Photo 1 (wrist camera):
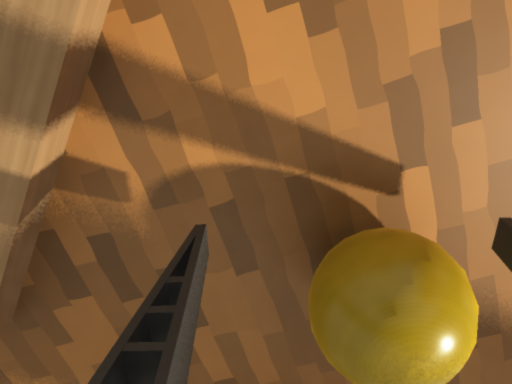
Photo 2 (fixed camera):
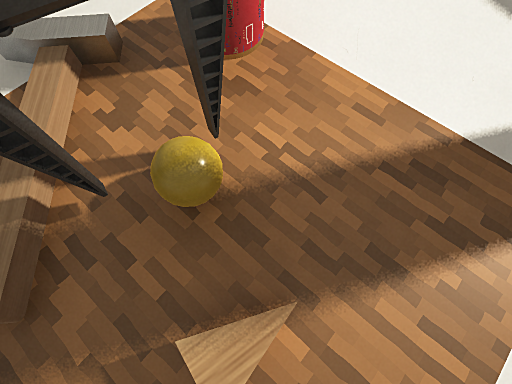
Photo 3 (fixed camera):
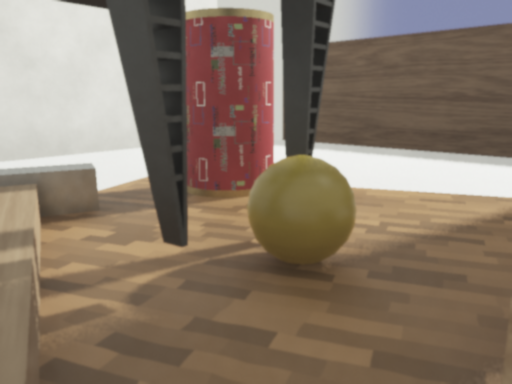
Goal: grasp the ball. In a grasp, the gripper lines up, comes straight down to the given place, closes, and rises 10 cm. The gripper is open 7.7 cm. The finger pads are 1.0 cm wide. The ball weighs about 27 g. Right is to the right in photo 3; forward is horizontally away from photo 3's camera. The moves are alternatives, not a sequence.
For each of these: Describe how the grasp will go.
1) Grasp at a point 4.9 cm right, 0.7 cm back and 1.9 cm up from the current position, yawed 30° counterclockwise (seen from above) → The fingers miss it, and close on air.
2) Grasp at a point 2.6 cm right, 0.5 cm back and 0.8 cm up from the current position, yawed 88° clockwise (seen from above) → It's held firmly, and lifts cleanly.
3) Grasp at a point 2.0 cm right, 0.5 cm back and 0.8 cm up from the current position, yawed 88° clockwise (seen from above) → It's held firmly, and lifts cleanly.
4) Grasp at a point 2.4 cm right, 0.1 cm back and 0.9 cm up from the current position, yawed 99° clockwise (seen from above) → It's held firmly, and lifts cleanly.
